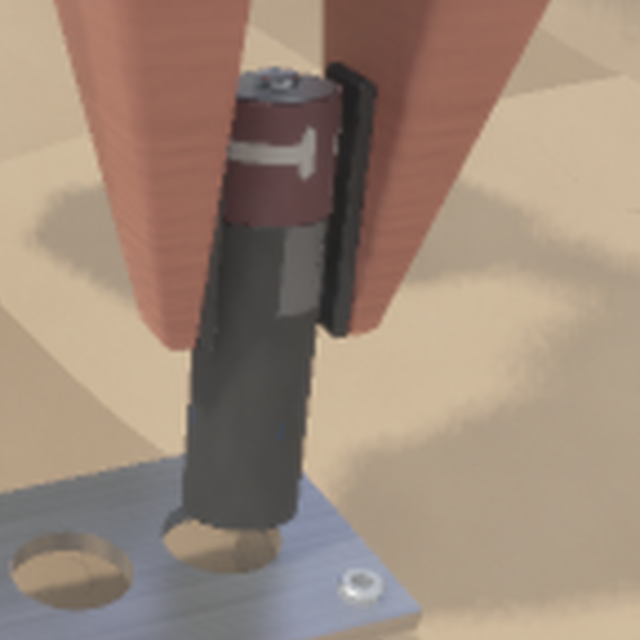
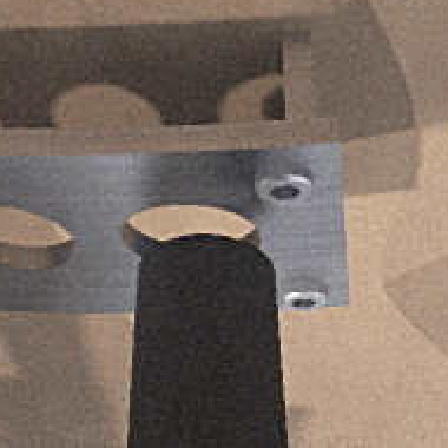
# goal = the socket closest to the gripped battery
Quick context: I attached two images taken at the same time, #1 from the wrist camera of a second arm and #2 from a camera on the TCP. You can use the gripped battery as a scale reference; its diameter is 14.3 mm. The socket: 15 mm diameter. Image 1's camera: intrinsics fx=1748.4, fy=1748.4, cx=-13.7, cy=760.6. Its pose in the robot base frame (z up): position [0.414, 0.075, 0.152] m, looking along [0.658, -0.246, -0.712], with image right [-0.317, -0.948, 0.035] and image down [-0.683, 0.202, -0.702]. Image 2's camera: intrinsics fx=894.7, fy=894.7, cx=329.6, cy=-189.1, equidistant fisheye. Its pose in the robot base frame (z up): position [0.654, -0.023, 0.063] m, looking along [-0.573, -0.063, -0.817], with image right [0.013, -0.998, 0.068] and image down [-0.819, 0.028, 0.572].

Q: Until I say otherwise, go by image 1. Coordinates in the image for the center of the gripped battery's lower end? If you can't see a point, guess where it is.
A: (239, 507)
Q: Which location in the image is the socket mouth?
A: (221, 535)
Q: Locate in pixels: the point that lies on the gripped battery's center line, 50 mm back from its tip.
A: (276, 85)
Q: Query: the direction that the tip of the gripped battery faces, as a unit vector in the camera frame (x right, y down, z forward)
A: [0.00, 0.82, 0.57]
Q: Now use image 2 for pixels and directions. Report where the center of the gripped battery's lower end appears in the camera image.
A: (206, 272)
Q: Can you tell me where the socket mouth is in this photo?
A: (191, 239)
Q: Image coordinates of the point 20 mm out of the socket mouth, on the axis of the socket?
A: (188, 413)
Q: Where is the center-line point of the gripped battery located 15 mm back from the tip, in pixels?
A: (207, 394)
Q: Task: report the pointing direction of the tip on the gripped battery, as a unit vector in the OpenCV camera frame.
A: [-0.10, -0.40, 0.91]
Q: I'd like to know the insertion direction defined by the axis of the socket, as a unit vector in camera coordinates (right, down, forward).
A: [-0.07, -0.57, 0.82]
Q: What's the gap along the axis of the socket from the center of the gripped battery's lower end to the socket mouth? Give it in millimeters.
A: 4 mm
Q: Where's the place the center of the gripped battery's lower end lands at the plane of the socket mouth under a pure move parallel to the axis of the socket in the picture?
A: (207, 239)
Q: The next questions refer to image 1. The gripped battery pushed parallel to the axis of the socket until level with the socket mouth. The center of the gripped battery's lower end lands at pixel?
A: (234, 534)
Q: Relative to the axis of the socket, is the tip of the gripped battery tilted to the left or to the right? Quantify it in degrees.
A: right, 4°
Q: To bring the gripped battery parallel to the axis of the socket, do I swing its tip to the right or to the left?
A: left
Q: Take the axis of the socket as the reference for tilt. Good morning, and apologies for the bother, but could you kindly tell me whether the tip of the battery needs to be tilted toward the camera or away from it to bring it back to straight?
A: Away
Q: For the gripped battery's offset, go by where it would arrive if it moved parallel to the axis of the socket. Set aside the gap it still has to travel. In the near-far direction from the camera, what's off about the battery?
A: It's too far from the camera.
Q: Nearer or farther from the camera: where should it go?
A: nearer
